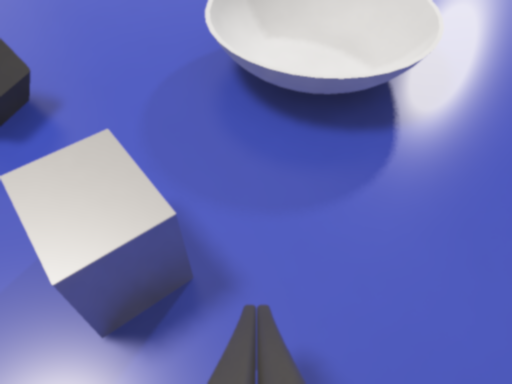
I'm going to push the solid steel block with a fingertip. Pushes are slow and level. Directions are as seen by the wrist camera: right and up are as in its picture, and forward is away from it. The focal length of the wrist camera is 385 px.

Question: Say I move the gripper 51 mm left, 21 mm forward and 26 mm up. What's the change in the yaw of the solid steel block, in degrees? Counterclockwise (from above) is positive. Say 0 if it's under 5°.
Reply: 0

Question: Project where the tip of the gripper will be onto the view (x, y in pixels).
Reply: [129, 237]

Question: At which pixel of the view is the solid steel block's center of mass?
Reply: [105, 231]

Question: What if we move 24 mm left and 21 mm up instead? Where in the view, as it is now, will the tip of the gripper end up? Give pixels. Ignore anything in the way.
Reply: [186, 259]

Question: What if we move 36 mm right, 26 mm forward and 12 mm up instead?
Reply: [342, 269]
